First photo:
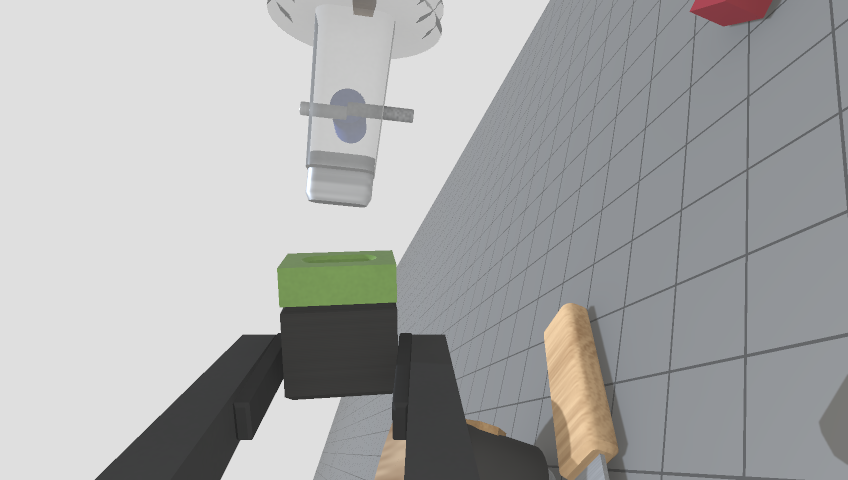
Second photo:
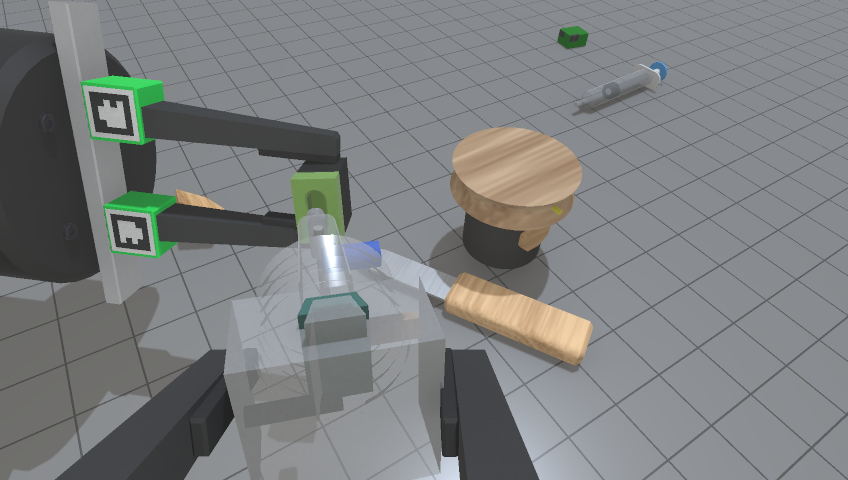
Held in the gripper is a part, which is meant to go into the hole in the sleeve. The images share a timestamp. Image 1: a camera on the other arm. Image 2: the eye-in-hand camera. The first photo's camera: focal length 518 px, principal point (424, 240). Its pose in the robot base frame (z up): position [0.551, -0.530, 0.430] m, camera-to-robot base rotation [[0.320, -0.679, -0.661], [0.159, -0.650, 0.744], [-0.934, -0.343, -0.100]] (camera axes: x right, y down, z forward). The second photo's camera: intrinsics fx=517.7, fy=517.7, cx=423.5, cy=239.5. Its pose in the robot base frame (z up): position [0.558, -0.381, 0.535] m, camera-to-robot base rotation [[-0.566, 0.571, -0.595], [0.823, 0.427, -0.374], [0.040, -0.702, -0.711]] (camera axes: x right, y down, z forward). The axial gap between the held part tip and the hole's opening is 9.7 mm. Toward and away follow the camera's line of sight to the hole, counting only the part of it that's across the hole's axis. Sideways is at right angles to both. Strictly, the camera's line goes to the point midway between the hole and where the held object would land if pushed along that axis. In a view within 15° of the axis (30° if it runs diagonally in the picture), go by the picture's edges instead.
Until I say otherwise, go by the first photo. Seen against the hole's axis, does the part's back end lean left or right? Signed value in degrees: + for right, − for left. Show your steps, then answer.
Leading end at (337, 203)
30 mm back along its center line: (354, 43)
If it were straight, that would be at (331, 27)
The difference has a component of 23.4 px right
At about 5.71 px/mm, that's 23.4 / 5.71 = 4.1 mm
Its back end leans asin(4.1 / 30) = 8° that way, so its leading end points left
Answer: 8
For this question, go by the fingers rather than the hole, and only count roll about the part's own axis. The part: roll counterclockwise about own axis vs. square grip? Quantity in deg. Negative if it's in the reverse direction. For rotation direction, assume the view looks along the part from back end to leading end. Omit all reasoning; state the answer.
-1
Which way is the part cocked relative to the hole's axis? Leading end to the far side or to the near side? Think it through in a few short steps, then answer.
If it were straight, the part would be seen about 84° from end-on
It's seen about 98° from end-on
Its back end leans 98 - 84 = 14° to the far side, so its leading end points to the near side
Answer: near side
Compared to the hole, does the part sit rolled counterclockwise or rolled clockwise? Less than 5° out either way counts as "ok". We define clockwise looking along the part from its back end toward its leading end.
ok
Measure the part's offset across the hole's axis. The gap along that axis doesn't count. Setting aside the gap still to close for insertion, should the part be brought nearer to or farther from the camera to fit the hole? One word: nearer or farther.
nearer
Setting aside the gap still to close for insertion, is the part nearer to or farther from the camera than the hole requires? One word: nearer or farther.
farther
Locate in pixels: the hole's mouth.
(339, 258)
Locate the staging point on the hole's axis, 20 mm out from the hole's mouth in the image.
(334, 145)
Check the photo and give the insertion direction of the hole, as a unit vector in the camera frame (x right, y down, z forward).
[0.01, 0.99, 0.17]
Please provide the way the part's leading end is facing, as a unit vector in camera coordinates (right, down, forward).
[-0.09, 0.99, -0.09]
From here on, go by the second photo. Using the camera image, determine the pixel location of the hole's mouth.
(316, 212)
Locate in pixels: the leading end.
(316, 224)
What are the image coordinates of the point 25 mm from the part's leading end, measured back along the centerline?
(324, 276)
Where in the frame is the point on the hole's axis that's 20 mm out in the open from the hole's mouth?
(301, 240)
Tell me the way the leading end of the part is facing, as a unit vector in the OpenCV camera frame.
[-0.24, -0.50, 0.83]
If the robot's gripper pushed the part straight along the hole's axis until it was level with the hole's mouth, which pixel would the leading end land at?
(323, 212)
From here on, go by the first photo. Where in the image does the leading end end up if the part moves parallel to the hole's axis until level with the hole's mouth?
(339, 256)
